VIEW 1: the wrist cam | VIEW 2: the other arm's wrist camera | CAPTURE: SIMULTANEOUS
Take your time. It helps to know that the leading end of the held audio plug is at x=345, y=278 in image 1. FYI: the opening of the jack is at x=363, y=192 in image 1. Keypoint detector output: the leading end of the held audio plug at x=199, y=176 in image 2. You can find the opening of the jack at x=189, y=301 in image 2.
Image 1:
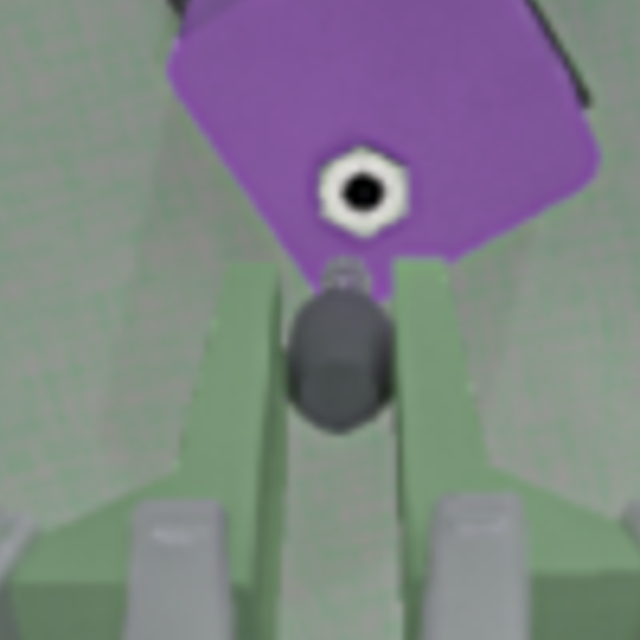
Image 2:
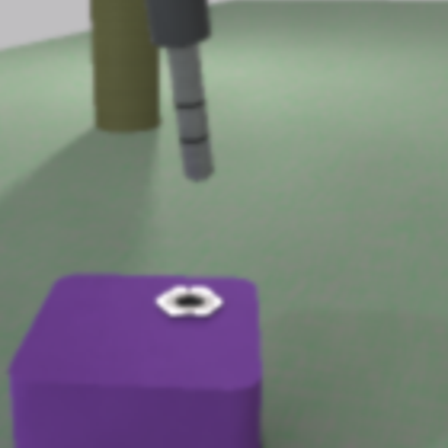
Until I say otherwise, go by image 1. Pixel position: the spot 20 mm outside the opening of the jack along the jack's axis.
x=364, y=247
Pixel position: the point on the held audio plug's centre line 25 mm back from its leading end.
x=342, y=328
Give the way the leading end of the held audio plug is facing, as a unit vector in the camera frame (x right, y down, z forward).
[0.01, -0.28, 0.96]
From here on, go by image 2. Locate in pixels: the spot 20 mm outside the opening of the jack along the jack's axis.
x=188, y=214
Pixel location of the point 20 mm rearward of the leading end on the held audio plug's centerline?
x=187, y=86
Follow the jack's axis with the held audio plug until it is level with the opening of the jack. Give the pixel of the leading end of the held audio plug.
x=199, y=303
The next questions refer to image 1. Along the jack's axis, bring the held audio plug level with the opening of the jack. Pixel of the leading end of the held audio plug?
x=346, y=195
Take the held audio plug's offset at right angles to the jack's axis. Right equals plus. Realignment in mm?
2.4 mm
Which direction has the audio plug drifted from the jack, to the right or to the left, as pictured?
It has drifted to the left.
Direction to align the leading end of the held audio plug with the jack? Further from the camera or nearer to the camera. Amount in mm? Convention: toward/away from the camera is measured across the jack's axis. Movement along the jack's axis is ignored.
Nearer, 0.5 mm
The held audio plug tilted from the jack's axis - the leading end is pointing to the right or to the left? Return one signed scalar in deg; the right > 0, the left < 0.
0
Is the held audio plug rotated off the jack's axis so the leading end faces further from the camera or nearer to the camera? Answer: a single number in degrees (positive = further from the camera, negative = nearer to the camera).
12
